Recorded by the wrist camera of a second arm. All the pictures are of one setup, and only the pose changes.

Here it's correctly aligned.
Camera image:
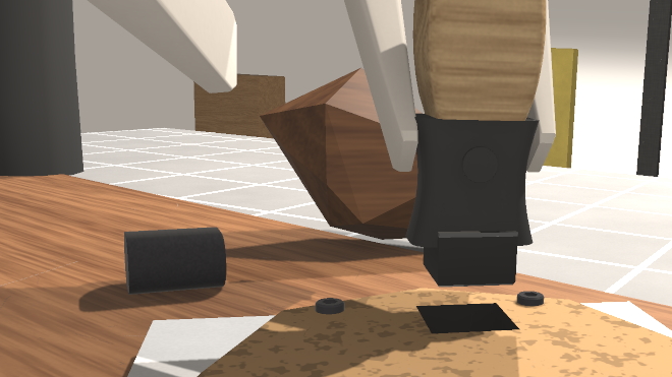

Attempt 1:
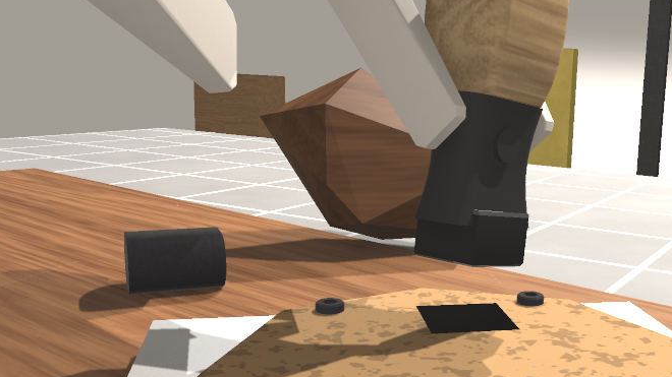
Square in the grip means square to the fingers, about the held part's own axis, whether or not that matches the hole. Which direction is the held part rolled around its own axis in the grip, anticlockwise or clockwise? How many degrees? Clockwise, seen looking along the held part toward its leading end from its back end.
2° anticlockwise
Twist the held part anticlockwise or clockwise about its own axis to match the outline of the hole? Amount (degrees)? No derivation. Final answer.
35° clockwise
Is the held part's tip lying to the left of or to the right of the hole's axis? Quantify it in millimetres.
0.1 mm right
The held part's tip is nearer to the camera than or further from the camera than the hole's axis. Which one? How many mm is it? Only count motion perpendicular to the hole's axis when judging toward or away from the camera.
1.9 mm nearer
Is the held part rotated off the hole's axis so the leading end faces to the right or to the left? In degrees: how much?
4° left
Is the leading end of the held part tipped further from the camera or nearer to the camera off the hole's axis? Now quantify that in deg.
8° nearer
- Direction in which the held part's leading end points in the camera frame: [-0.12, 0.99, 0.04]
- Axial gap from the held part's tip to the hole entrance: 12.5 mm

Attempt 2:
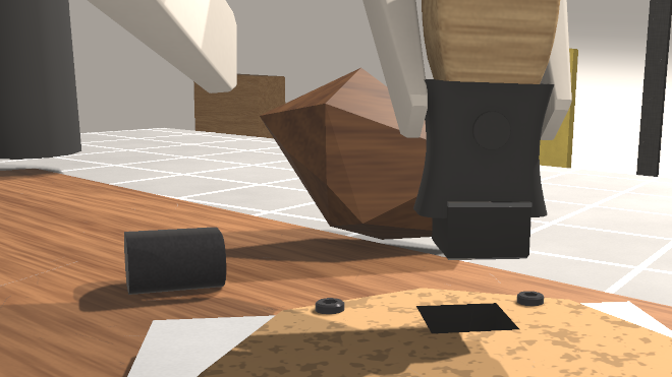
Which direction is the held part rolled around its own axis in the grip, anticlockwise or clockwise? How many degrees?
1° clockwise
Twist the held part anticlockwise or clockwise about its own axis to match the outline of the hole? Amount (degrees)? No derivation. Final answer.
1° anticlockwise
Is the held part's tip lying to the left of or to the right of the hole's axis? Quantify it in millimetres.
2.0 mm right
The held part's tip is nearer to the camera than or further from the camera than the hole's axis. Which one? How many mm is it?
6.9 mm nearer
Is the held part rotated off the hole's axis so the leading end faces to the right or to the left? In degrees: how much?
0°
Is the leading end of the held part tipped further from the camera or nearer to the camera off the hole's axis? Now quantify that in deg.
0°
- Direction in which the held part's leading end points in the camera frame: [-0.04, 0.98, 0.18]
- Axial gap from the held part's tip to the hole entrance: 16.0 mm

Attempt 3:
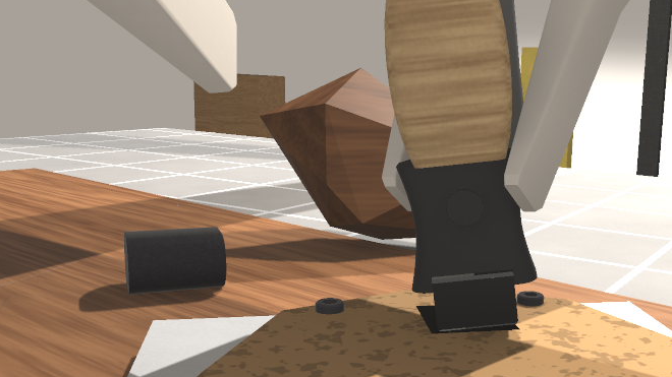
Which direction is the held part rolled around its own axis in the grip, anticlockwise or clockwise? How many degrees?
27° anticlockwise
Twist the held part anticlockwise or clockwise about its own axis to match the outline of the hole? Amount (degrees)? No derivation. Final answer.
15° anticlockwise
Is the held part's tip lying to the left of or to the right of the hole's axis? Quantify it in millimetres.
2.6 mm right
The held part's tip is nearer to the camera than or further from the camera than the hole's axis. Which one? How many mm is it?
2.4 mm nearer
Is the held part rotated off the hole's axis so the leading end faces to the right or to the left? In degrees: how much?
8° right
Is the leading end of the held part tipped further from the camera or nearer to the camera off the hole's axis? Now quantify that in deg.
1° further
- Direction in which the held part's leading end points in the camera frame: [0.10, 0.97, 0.21]
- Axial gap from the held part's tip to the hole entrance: 1.4 mm

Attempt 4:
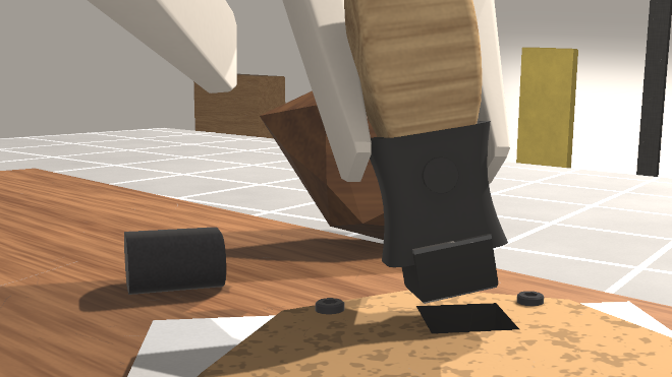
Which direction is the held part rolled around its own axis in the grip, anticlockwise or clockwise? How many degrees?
5° clockwise
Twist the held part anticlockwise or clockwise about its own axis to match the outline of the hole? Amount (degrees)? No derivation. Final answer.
4° clockwise
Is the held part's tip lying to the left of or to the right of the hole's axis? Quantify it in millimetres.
3.4 mm left
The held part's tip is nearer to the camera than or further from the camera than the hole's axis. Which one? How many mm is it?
0.8 mm nearer
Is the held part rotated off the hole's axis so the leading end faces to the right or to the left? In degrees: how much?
11° right
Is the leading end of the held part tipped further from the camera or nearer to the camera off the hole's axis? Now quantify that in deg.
2° nearer
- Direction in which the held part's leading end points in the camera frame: [0.15, 0.98, 0.16]
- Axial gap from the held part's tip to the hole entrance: 6.4 mm

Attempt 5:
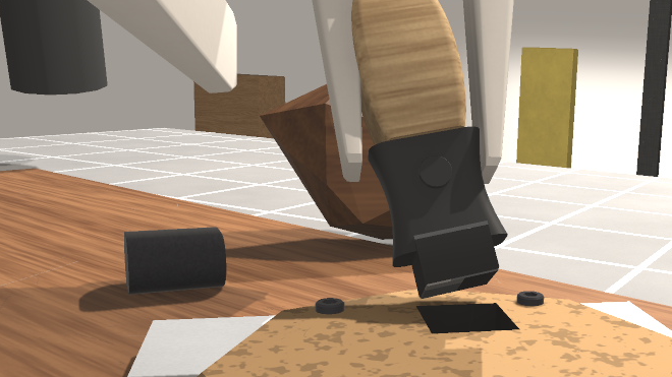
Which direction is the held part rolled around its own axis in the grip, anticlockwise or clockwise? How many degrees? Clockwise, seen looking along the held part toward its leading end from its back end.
3° clockwise
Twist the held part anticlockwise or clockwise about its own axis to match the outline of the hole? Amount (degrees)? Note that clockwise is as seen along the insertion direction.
3° anticlockwise
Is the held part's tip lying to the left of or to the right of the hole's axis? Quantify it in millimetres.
1.8 mm left
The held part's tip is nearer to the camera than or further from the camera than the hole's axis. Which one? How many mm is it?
5.9 mm further
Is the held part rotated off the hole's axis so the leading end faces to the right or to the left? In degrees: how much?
16° right
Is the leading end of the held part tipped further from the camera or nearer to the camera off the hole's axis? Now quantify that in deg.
25° nearer
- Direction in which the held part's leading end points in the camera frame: [0.25, 0.94, -0.23]
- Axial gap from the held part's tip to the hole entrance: 5.1 mm
